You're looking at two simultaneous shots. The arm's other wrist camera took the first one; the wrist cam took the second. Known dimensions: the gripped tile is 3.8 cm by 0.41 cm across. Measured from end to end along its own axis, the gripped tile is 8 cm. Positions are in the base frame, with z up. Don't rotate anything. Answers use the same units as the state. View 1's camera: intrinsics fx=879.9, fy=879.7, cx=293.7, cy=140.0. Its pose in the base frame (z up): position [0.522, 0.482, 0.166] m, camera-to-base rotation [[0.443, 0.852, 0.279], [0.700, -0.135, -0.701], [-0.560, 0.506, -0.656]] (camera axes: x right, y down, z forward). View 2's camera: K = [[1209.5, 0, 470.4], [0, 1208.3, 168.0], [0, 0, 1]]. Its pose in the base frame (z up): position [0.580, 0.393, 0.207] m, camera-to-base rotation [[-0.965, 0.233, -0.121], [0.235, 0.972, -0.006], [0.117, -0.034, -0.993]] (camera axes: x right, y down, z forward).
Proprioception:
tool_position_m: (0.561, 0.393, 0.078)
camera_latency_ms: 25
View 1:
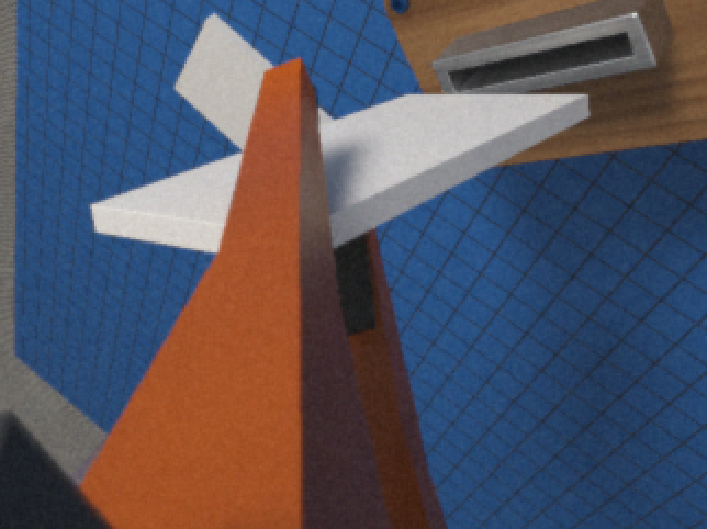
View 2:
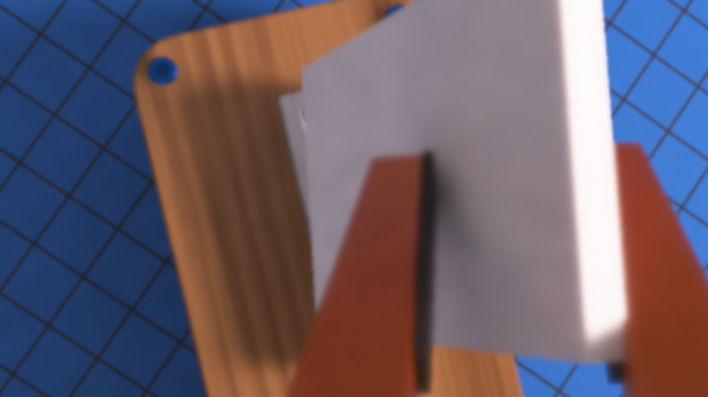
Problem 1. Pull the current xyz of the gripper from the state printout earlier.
(0.561, 0.393, 0.078)
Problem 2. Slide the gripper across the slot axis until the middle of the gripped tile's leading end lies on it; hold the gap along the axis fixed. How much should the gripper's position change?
(-0.002, 0.006, 0.000)
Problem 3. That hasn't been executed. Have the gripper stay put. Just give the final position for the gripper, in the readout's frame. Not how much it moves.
(0.561, 0.393, 0.078)
